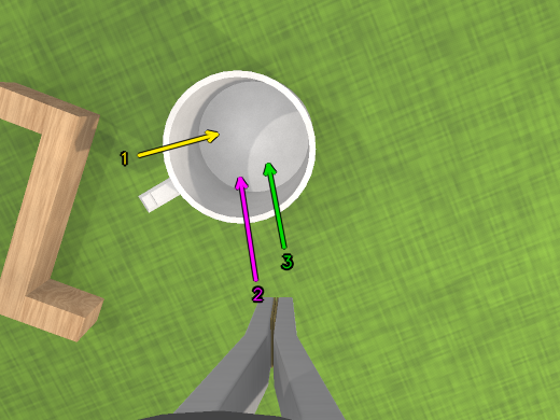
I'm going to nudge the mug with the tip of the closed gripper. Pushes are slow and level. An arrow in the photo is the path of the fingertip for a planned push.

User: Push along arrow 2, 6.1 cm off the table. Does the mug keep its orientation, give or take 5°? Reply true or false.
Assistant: true
